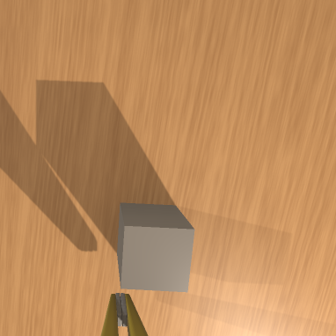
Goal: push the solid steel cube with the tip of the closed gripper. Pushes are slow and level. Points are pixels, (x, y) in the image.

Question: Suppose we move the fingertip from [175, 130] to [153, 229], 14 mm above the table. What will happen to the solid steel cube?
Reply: It slides along with almost no turn.
